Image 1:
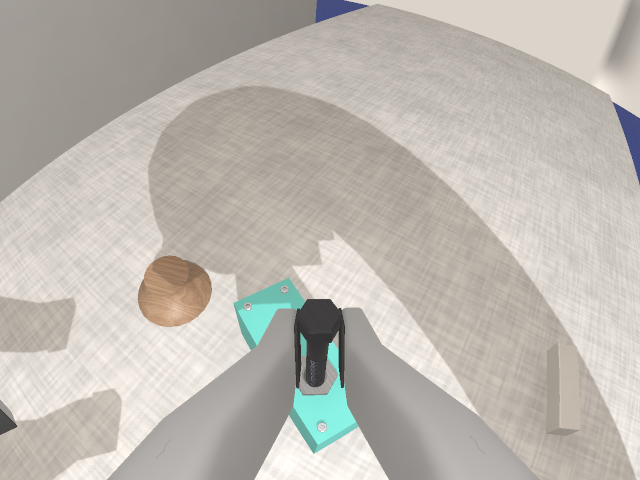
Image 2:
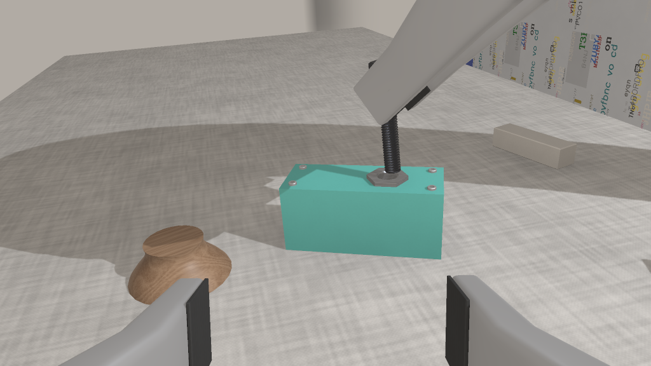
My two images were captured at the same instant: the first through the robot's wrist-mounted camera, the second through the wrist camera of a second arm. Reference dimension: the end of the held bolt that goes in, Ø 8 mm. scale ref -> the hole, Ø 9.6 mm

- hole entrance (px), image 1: x=314, y=374
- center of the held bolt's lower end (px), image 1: x=315, y=379
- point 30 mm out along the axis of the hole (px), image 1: x=318, y=348
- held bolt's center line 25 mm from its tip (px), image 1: x=316, y=354
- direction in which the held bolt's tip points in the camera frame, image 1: [-0.04, 0.69, 0.72]
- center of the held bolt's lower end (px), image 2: x=392, y=170
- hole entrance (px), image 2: x=387, y=175
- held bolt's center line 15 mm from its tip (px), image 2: x=390, y=141
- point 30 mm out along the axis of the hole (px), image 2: x=386, y=116
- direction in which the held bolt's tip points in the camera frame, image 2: [0.13, 0.91, 0.40]
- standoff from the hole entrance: 3.3 mm
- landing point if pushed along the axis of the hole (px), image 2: x=392, y=176
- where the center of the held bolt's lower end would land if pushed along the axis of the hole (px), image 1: x=314, y=381

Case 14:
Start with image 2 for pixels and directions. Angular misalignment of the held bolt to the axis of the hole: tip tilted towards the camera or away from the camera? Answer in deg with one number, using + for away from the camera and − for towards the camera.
-0.9

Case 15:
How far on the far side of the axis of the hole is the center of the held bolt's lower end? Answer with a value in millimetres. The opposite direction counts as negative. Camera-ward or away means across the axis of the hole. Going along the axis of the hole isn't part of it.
-2.0

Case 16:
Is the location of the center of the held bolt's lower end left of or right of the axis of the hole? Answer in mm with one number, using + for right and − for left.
2.7

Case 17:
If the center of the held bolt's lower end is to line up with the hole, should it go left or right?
left
